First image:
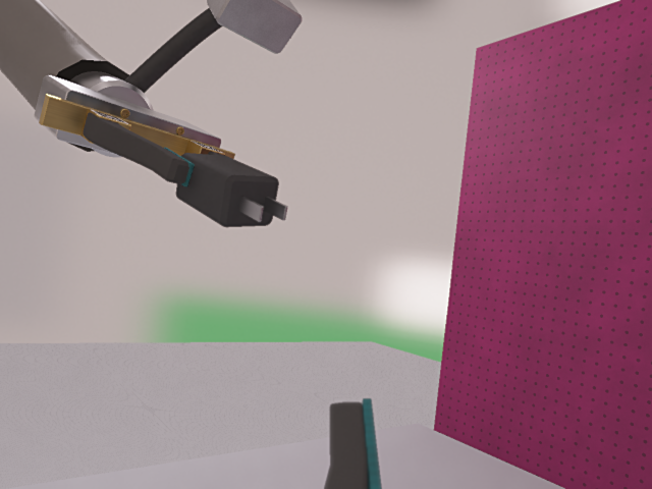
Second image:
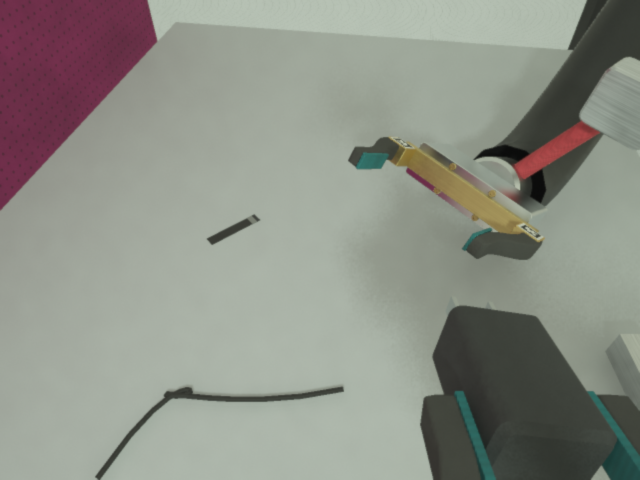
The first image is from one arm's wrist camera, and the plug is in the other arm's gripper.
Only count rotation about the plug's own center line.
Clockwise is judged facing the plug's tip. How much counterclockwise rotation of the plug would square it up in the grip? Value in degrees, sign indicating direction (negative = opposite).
-10
